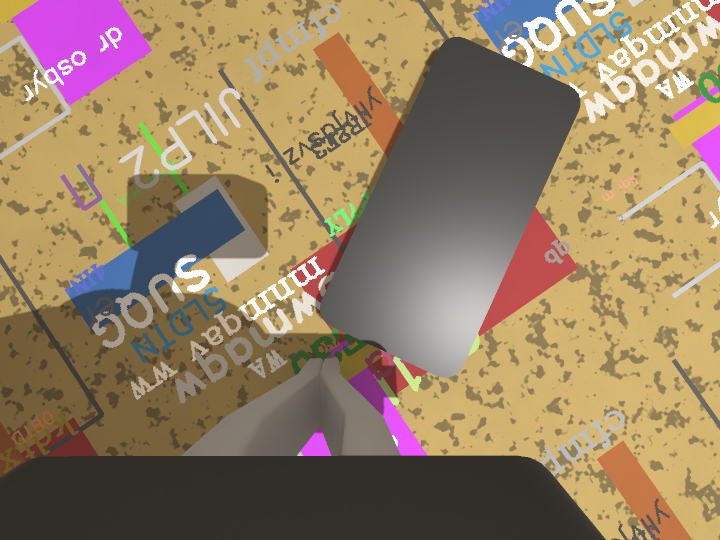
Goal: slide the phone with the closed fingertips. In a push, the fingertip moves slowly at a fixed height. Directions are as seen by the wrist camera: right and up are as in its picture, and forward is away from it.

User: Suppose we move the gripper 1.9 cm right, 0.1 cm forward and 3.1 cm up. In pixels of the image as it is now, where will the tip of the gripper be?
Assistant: (367, 313)

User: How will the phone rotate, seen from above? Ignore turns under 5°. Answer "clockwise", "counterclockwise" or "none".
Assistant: none

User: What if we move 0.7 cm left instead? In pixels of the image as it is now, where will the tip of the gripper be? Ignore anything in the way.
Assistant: (308, 383)

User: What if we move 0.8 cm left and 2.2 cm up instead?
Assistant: (304, 332)

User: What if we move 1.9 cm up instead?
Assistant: (324, 340)

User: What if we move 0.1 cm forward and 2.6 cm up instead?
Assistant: (324, 323)
